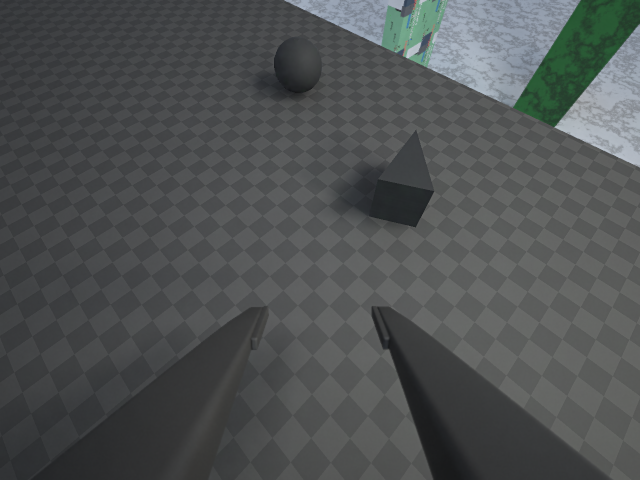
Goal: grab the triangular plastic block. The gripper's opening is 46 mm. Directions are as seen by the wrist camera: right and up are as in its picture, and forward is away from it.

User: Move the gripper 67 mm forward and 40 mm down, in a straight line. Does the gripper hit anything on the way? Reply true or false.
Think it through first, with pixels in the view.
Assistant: Path of the gripper's tip: (320, 310) to (320, 345)
Height above the table: 61 mm to -17 mm
After 61 mm, a finger hits the table at (280, 342).
Answer: true

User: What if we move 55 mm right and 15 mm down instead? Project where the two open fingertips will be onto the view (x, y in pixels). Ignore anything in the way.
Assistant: (391, 343) and (494, 342)
